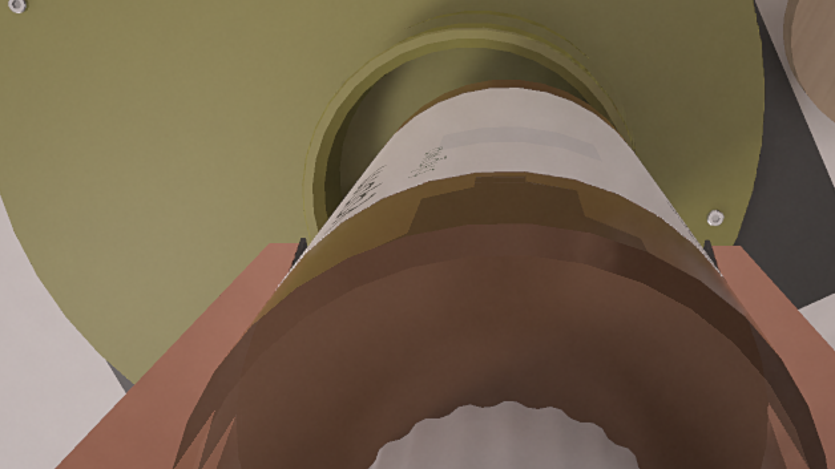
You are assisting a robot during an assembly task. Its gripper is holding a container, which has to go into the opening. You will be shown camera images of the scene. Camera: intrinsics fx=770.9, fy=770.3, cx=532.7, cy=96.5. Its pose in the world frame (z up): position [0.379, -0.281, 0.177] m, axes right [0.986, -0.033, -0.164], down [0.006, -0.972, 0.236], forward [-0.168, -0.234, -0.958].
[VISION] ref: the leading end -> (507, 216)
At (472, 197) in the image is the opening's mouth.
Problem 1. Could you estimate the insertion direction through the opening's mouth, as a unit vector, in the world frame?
[-0.19, -0.08, -0.98]

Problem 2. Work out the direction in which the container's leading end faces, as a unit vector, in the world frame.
[-0.20, -0.08, -0.98]

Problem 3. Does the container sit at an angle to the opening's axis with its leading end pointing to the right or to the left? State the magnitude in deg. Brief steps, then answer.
Leading end at (507, 216)
50 mm back along its center line: (506, 320)
If it were straight, that would be at (504, 320)
The difference has a component of 1.6 px to the right
At about 6.9 px/mm, that's 1.6 / 6.9 = 0.2 mm
Its back end leans asin(0.2 / 50) = 0° that way
So: 0°

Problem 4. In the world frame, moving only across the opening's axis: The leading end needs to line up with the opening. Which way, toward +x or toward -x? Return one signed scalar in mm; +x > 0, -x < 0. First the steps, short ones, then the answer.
Move to the right ≈ -7.6 mm, along [0.97, -0.14, -0.18]
Move further from the camera ≈ -2.9 mm, along [-0.13, -0.99, 0.11]
x: -7.6 × 0.97 + -2.9 × -0.13 = -7.0 mm
So: -7.0

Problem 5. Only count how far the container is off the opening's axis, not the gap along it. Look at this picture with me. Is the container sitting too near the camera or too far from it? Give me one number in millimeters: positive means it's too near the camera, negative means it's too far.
-2.9 mm
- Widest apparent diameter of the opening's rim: 299 px
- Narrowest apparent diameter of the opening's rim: 287 px
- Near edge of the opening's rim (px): (487, 49)
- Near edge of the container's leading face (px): (521, 88)
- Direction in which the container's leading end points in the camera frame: [-0.03, -0.15, 0.99]
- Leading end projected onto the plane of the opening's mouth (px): (507, 214)
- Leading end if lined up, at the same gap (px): (472, 199)
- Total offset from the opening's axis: 8.2 mm
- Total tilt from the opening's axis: 0°
